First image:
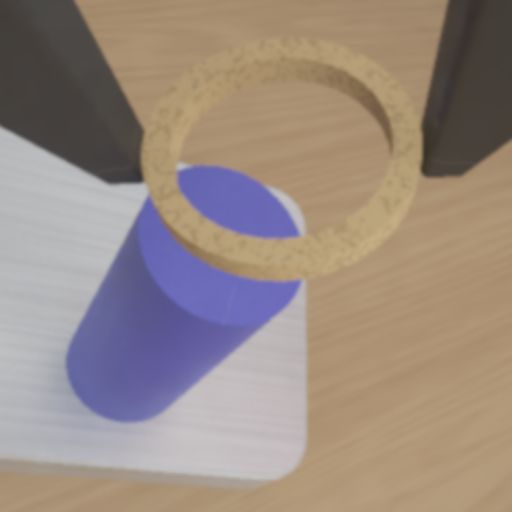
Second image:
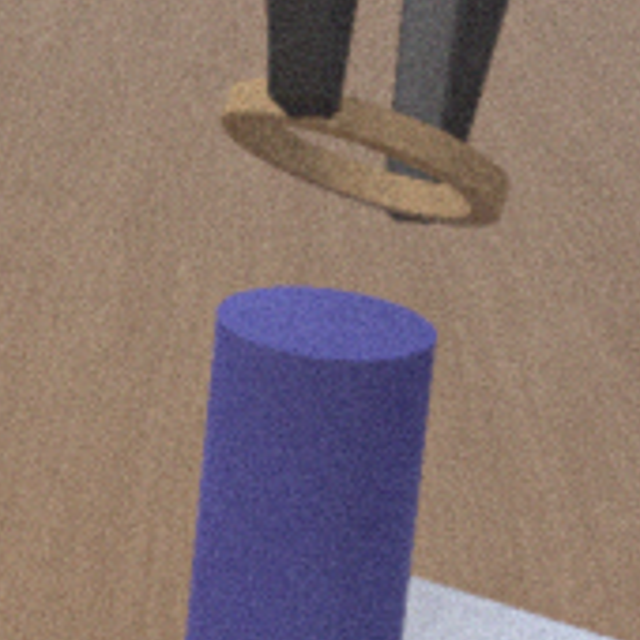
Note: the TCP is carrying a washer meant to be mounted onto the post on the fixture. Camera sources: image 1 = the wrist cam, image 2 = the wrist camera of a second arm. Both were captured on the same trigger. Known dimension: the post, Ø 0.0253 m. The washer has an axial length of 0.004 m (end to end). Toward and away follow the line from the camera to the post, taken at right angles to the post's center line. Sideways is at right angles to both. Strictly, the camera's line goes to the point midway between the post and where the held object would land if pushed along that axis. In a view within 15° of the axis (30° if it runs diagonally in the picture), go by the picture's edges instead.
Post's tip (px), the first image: (226, 242)
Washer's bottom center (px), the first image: (283, 163)
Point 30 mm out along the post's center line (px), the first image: (324, 121)
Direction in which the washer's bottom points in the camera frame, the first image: [0.04, 0.41, 0.91]
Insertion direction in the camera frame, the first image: [-0.45, 0.34, 0.83]
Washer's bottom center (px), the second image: (357, 171)
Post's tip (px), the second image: (326, 321)
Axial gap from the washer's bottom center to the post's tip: 18.3 mm
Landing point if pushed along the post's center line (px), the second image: (341, 327)
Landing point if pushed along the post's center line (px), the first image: (230, 230)
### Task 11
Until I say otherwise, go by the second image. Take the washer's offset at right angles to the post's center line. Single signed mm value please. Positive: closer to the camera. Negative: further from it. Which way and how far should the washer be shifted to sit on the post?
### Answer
-1.4
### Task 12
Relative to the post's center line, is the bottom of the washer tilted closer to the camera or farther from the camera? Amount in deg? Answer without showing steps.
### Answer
Closer, 26°
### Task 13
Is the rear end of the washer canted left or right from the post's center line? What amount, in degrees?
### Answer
Right, 13°
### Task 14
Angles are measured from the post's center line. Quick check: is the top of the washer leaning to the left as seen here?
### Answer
No.
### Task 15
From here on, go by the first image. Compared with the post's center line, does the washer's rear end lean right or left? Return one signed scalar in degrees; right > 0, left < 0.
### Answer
-26
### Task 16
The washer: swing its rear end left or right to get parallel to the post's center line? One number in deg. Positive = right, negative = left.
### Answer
26
